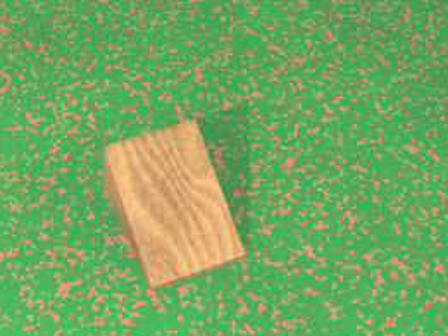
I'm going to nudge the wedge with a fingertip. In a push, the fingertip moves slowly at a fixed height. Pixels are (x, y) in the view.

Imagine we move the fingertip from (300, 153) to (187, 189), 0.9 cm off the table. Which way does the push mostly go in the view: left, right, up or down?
left

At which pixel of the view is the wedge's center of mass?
(166, 195)

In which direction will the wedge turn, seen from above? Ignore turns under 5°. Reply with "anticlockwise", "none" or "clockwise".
none
